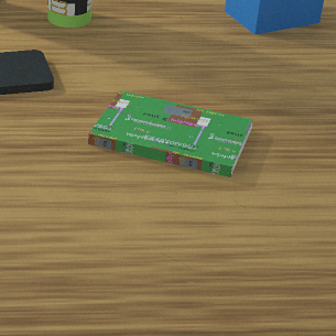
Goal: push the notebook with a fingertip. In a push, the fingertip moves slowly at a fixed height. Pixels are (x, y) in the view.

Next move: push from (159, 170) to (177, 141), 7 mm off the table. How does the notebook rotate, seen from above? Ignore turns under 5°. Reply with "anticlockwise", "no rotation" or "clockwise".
anticlockwise
